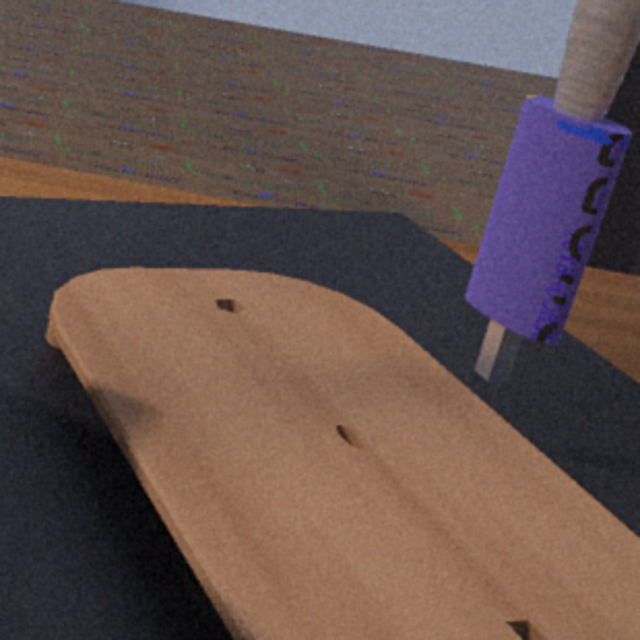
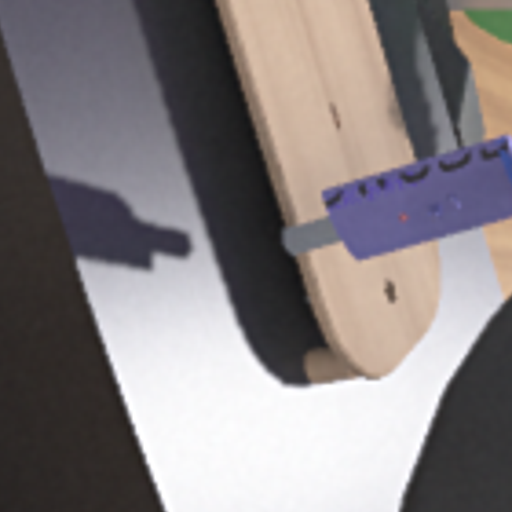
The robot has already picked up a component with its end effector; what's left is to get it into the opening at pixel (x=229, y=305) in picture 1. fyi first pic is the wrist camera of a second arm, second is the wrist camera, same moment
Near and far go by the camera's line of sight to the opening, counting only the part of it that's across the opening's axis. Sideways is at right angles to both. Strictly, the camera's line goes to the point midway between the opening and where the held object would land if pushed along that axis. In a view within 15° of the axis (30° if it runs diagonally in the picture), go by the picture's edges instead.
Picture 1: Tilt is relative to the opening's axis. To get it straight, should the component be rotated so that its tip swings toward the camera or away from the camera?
Toward the camera
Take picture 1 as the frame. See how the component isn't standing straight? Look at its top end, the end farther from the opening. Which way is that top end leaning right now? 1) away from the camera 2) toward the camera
2
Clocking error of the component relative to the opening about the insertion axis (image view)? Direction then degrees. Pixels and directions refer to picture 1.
CCW 20 deg
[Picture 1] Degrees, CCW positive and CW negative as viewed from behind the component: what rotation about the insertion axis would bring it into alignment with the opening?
-20°
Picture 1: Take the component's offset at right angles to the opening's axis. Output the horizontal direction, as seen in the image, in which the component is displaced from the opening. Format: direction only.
right
